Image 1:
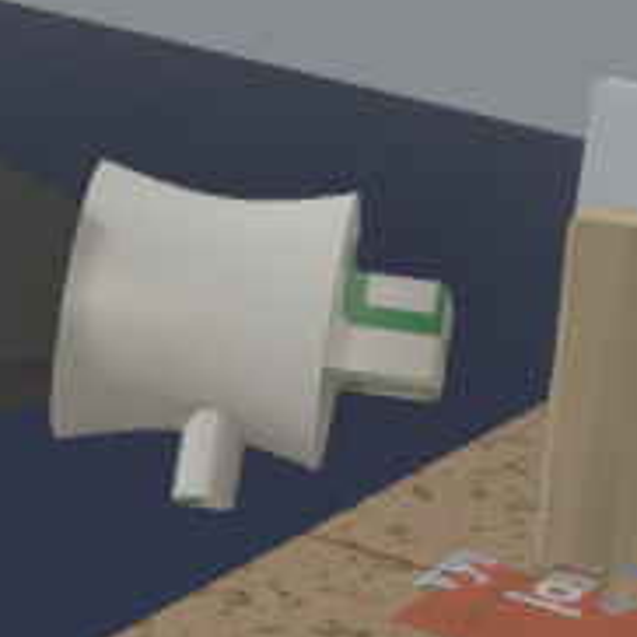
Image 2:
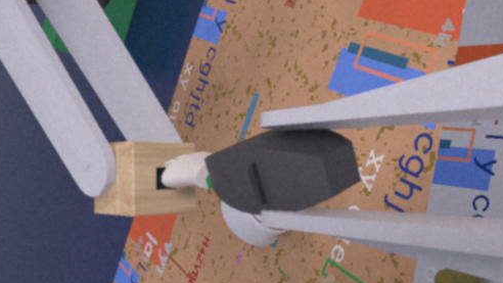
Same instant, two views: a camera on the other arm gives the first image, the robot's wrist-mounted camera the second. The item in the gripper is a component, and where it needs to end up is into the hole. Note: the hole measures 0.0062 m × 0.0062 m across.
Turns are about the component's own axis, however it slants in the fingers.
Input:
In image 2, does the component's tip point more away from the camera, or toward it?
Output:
Away
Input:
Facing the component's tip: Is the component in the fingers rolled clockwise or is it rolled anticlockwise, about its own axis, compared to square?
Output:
Clockwise
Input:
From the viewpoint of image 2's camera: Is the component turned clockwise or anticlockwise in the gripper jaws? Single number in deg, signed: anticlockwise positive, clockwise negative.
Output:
20
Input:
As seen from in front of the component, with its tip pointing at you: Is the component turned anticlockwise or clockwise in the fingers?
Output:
Clockwise
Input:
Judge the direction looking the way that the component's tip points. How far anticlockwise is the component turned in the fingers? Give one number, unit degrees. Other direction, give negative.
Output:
20
